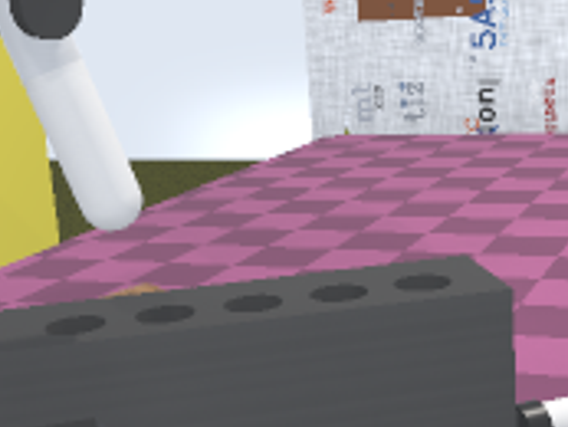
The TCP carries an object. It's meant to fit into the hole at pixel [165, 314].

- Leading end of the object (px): [123, 227]
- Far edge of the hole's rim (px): [163, 305]
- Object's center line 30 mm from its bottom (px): [56, 80]
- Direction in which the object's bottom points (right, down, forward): [0.37, 0.90, 0.24]
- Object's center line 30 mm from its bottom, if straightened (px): [104, 68]
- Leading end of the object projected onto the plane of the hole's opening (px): [134, 324]

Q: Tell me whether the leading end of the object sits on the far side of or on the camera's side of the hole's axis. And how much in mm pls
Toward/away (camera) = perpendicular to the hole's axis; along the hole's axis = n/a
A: Unclear from this view: somewhere between 13.0 mm to the camera's side and 3.0 mm to the camera's side. I'd look again from closer, or from another side.

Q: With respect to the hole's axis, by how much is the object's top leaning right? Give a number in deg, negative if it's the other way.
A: -17.2
